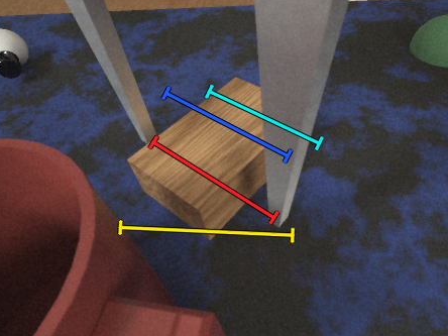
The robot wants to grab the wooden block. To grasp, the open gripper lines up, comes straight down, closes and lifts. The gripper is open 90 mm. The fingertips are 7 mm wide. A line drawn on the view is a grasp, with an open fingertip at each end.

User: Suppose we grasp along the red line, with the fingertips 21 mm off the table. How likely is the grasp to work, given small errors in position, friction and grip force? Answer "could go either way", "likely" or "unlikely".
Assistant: likely
